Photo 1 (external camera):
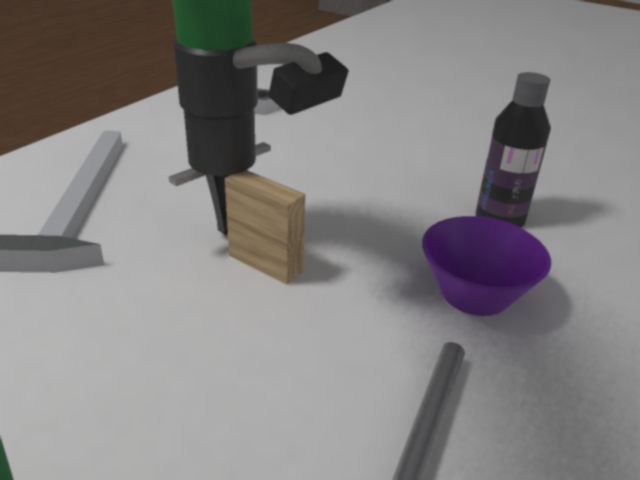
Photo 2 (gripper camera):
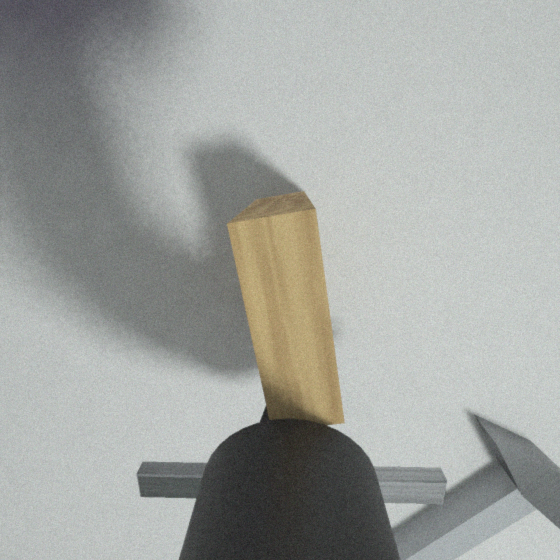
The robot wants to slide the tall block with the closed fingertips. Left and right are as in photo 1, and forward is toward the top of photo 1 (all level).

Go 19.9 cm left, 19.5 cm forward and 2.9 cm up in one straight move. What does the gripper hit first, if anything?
Nothing
